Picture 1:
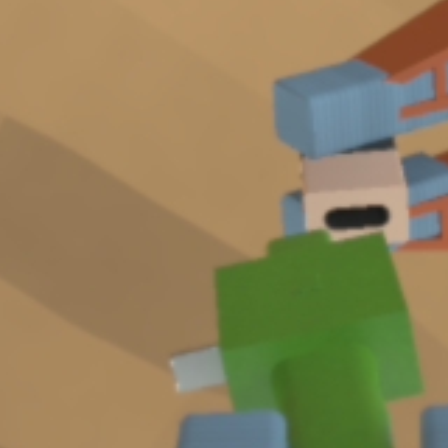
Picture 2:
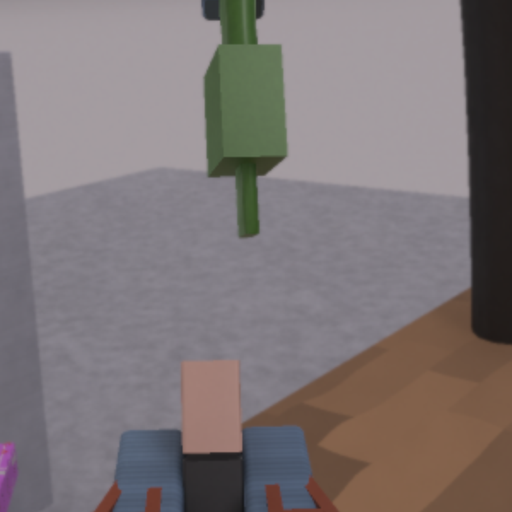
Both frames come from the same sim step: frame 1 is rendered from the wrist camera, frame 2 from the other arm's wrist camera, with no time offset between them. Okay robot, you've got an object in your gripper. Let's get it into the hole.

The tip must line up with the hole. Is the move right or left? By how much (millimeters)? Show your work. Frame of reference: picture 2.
Tip at (248, 235), hole at (209, 360)
Gap along the axis ≈ 17.3 mm
Pushed straight in, it lands at (253, 359)
Its miss has a component of 43.5 px right
Scale that way ≈ 7.44 px/mm
Offset = 43.5 / 7.44 = 5.8 mm
So: 5.8 mm left
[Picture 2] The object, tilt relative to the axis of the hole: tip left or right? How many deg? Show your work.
Tip at (248, 235)
30 mm back along its center line: (238, 33)
If it were straight, that would be at (241, 37)
The difference has a component of 2.6 px left
At about 6.71 px/mm, that's 2.6 / 6.71 = 0.4 mm
Its rear end leans asin(0.4 / 30) = 1° that way, so its tip points right
So: 1 degree right
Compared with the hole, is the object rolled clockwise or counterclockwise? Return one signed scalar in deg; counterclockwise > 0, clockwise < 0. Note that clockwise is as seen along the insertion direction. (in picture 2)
7
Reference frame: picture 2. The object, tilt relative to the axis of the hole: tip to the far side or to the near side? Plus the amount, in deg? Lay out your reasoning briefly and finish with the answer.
Tip at (248, 235)
30 mm back along its center line: (238, 33)
If it were straight, that would be at (241, 37)
The difference has a component of 4.0 px to the near side
At about 2.43 px/mm, that's 4.0 / 2.43 = 1.6 mm
Its rear end leans asin(1.6 / 30) = 3° that way, so its tip points to the far side
So: 3 degrees to the far side
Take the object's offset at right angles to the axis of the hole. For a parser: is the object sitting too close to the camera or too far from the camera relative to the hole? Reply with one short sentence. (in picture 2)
It is too far from the camera.
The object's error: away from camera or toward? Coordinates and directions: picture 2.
Away from the camera.
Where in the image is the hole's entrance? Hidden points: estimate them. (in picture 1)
(357, 217)
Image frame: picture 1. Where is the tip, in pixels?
(298, 242)
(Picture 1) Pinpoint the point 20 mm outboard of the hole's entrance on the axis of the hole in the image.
(370, 299)
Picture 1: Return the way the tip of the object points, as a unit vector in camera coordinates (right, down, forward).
[-0.13, -0.28, 0.95]
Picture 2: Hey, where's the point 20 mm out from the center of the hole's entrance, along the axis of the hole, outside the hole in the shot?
(205, 209)
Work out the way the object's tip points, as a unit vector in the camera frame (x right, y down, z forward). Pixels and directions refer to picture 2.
[0.04, 0.99, -0.16]
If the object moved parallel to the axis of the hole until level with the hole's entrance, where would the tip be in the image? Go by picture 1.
(293, 176)
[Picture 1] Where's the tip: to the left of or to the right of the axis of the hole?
Left
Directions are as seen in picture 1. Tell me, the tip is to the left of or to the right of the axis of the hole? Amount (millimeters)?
6.9 mm left
